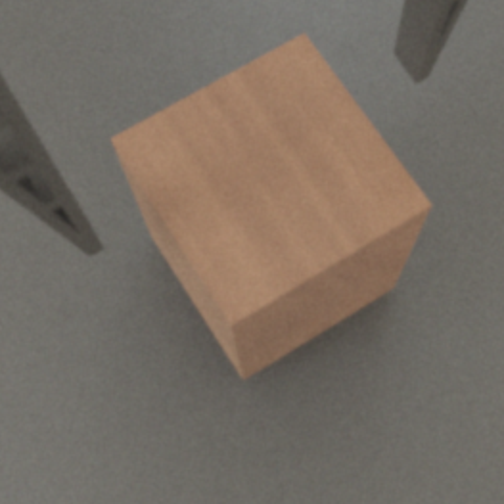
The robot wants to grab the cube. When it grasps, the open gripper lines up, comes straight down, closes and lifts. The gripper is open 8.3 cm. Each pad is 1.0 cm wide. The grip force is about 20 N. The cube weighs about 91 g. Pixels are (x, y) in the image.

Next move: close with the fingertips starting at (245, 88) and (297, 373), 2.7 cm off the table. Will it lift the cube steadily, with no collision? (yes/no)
yes
